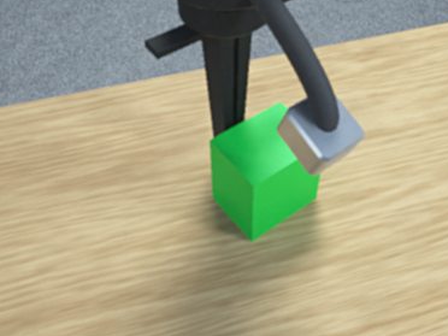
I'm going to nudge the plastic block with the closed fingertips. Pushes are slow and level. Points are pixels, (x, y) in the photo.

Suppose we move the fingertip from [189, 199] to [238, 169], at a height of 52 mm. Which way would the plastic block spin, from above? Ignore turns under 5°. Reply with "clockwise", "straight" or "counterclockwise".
straight
